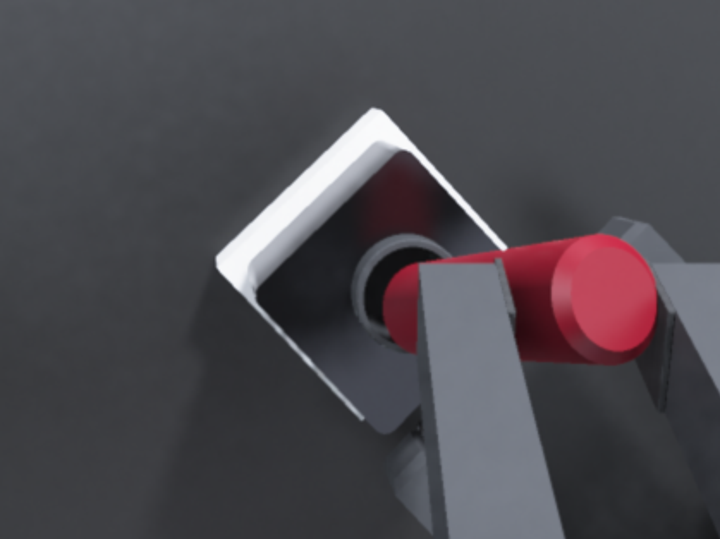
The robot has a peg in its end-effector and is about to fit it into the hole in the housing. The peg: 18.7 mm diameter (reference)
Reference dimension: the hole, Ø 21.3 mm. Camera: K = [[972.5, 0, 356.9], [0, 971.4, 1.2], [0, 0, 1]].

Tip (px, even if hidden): [420, 309]
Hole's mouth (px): [411, 296]
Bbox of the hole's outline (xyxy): [363, 246, 459, 346]
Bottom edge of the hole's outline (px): [411, 346]
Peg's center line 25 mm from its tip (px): [473, 306]
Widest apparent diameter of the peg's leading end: 72 px
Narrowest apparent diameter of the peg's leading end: 63 px
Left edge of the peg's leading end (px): [388, 310]
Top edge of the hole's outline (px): [411, 246]
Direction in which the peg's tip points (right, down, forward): [-0.34, 0.30, 0.89]
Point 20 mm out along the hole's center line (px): [434, 320]
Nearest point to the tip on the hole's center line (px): [415, 300]
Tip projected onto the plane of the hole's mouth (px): [416, 304]
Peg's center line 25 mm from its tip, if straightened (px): [451, 342]
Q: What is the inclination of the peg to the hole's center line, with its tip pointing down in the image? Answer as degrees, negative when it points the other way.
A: +14
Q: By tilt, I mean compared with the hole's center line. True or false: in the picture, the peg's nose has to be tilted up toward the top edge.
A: True
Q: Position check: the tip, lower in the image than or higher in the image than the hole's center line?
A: Lower
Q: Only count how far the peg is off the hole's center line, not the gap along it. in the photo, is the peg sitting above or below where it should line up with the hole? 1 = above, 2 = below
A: 2
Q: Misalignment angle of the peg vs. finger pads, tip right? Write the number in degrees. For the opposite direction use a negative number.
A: -20
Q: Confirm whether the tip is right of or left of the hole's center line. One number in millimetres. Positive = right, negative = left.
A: +1
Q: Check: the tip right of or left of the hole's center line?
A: Right
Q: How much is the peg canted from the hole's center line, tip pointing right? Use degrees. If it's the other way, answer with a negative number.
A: -11
